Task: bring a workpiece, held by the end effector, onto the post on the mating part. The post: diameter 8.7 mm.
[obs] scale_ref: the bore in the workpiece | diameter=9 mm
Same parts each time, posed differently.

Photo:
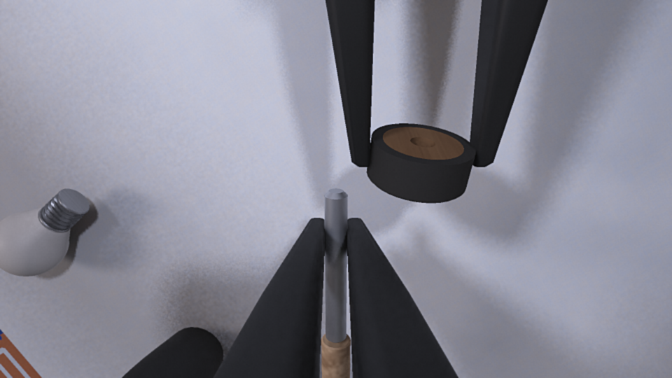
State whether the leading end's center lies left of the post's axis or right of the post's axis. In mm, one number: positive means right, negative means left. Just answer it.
+29.2

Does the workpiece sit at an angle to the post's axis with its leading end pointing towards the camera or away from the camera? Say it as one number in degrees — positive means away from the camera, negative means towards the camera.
+8.8

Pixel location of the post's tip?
x=335, y=190

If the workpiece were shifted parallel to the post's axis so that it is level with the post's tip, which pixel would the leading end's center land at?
x=414, y=189

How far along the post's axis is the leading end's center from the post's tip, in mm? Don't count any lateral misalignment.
4.2 mm

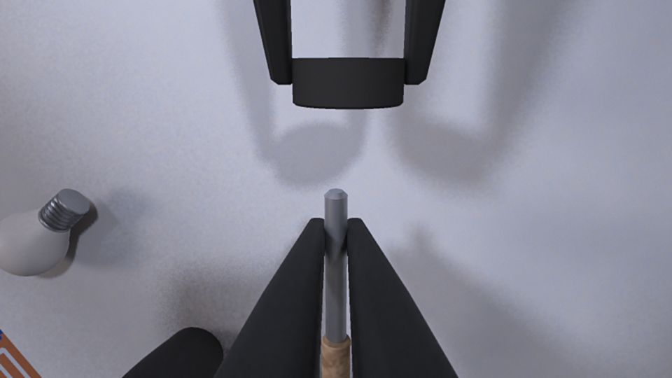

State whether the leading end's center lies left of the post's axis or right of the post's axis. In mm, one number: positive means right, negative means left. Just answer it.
+4.0

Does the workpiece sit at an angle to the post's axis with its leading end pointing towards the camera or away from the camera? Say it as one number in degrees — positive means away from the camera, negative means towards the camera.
-3.7

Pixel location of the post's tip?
x=335, y=190

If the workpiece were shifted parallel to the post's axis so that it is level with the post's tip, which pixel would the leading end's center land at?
x=346, y=195

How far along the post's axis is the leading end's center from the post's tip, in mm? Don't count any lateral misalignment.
32.6 mm

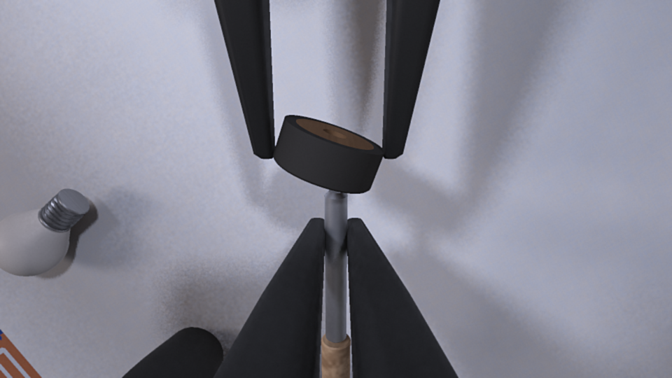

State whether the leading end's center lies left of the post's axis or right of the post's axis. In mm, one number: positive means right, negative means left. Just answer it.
-5.1

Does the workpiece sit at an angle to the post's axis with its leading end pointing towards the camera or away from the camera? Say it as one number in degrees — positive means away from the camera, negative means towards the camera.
-1.6

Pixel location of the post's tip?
x=335, y=190

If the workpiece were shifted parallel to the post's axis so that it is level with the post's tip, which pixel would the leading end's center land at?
x=322, y=193

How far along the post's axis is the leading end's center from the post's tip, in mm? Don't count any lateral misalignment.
8.2 mm

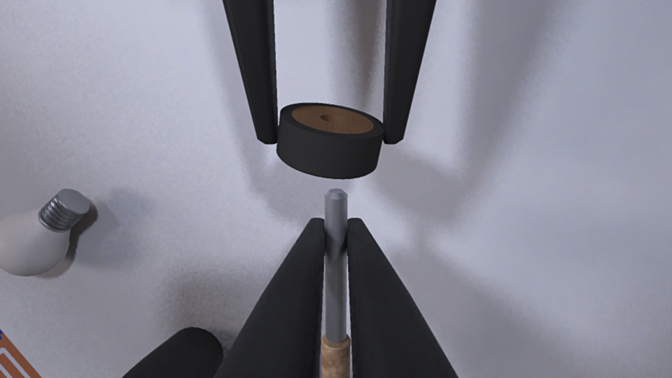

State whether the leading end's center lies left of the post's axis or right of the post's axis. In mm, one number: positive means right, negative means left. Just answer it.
-3.3

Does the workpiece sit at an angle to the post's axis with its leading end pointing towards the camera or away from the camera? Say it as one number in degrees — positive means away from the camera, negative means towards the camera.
+6.9

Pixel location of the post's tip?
x=335, y=190

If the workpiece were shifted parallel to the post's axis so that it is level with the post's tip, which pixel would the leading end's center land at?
x=327, y=190

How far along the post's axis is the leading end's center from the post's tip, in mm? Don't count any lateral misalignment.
12.6 mm

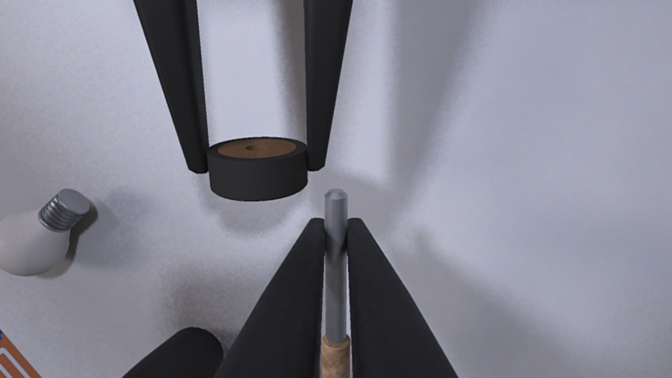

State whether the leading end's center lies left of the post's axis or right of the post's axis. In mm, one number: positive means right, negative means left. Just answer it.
-28.5

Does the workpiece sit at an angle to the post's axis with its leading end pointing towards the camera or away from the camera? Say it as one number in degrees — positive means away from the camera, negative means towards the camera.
0.0

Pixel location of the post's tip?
x=335, y=190

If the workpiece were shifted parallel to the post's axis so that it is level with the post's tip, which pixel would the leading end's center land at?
x=260, y=185

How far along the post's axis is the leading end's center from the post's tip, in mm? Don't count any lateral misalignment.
0.1 mm

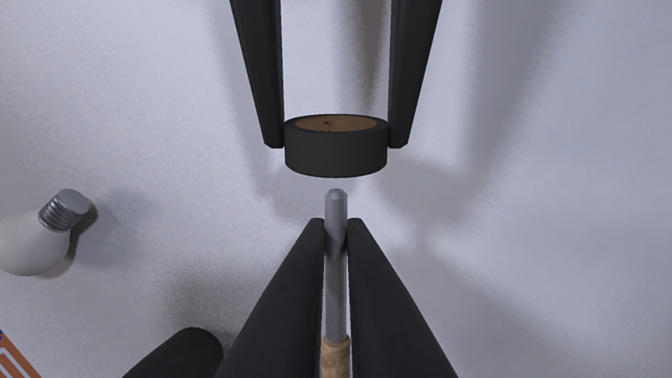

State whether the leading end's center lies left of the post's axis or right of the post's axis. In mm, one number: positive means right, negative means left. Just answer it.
0.0

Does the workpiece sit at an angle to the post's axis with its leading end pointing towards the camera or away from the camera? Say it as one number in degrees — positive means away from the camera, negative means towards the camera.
0.0

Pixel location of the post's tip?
x=335, y=190

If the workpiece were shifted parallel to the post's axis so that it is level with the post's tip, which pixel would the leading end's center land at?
x=336, y=190

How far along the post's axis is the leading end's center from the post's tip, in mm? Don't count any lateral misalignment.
10.7 mm

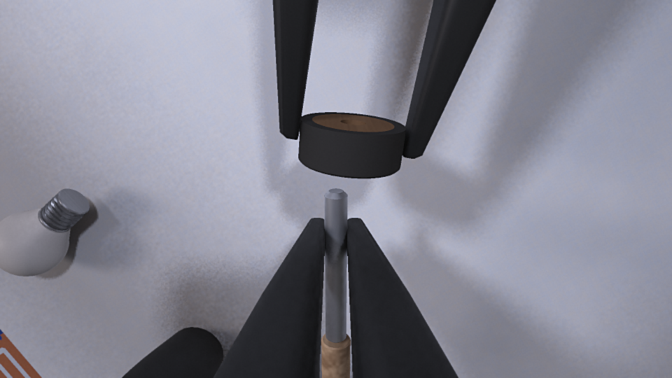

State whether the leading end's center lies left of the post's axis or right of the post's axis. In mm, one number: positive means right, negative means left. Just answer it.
+4.8

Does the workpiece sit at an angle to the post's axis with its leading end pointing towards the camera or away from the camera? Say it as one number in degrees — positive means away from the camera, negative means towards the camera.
+0.1

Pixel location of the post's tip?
x=335, y=190

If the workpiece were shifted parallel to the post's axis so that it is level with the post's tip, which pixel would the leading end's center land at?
x=348, y=191

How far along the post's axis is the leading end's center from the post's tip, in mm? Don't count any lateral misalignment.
11.2 mm

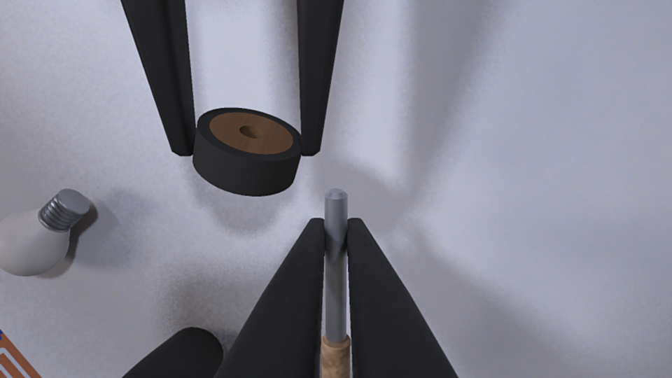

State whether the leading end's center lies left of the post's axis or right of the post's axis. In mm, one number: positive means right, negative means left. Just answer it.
-32.8

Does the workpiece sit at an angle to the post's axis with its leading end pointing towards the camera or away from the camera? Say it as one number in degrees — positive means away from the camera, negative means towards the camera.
+14.6

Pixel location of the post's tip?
x=335, y=190

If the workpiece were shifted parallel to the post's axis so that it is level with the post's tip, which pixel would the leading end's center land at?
x=246, y=191

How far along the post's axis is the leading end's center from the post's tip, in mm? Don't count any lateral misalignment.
9.2 mm
